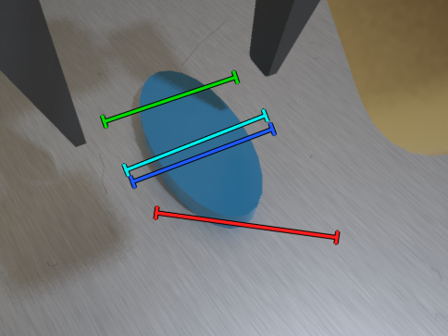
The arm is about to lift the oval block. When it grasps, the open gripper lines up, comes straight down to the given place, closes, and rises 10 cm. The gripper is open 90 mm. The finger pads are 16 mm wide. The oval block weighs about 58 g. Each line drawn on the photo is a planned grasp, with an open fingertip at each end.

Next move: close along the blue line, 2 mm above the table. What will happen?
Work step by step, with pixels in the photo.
Open fingertips: (132, 181) and (272, 129)
Way in: clear.
The fingers overlap it by 12 mm from their tips.
Width at the pads: 52 mm
Once gripped, the pads press on it head-on.
Weight: about 58 g
Center of mass: (196, 142), 7 mm horizontally from the middle of where it's gripped
The pads can hold that.
Answer: It's held firmly, and lifts cleanly.
